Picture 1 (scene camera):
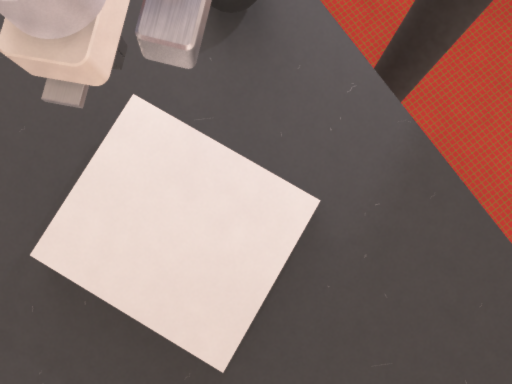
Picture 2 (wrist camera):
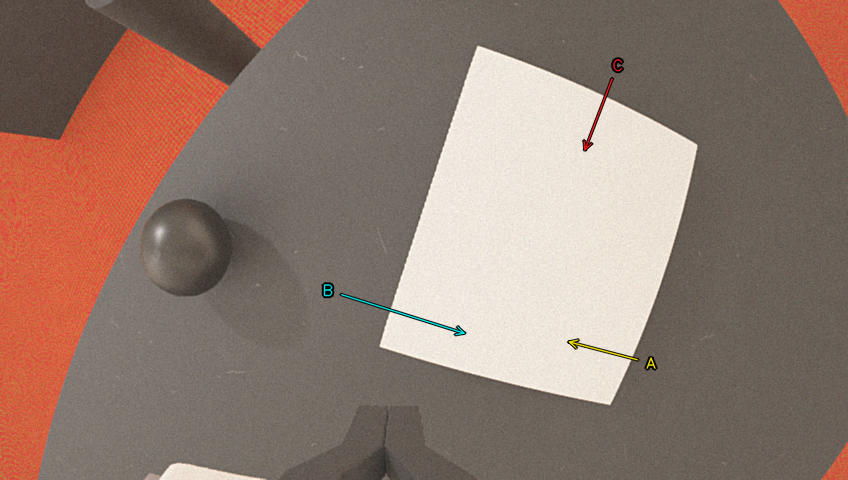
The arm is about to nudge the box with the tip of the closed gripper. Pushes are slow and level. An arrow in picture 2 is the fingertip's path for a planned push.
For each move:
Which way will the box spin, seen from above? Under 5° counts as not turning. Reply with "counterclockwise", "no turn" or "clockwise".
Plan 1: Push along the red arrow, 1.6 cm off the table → no turn
